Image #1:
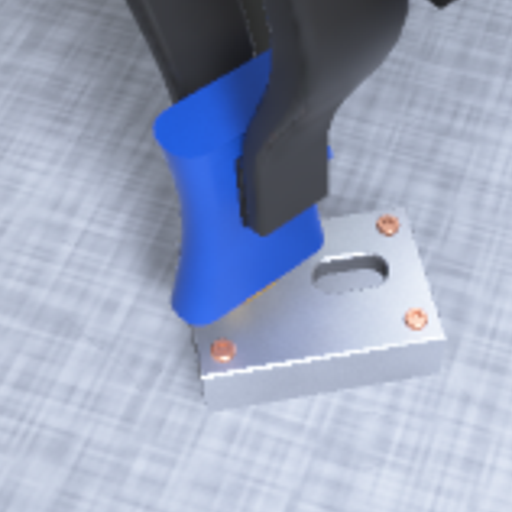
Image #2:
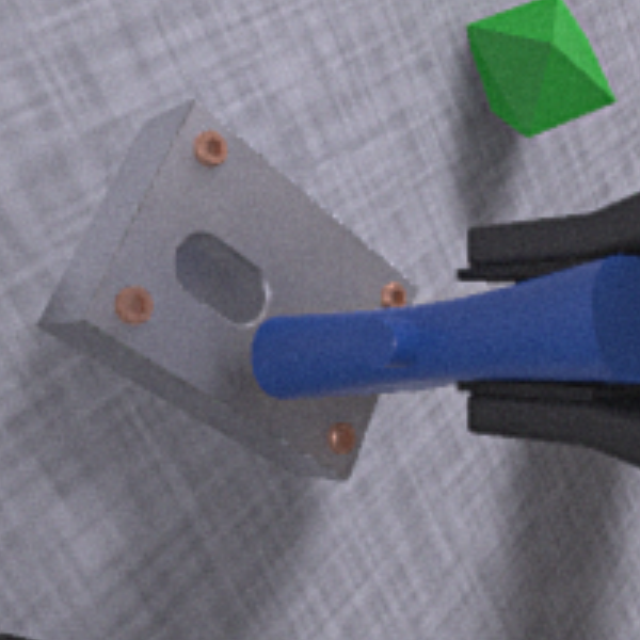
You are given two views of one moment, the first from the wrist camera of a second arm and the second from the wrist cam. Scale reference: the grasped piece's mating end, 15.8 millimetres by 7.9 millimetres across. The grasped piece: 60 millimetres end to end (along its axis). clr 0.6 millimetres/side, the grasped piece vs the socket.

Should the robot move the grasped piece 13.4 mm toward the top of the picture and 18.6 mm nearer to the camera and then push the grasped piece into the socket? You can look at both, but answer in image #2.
Not yet. Tilt the grasped piece's rear end 3° toward the bottom of the picture, pivoting on its tip. Twist it 29° clockwise, as seen from its rear end. Then make that move, and push it straight in.
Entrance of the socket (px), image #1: (350, 272)
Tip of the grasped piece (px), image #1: (248, 282)
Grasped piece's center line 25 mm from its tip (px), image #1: (249, 214)
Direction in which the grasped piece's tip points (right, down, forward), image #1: [-0.09, 0.49, 0.87]
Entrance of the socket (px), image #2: (224, 280)
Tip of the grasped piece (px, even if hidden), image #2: (328, 358)
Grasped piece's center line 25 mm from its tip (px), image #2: (445, 345)
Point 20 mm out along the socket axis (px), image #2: (310, 266)
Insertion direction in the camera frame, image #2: [-0.63, 0.04, 0.78]
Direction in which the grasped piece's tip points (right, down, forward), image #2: [-0.62, 0.09, 0.78]
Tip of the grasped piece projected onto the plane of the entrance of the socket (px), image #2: (325, 358)
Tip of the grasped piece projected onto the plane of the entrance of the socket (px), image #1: (249, 284)
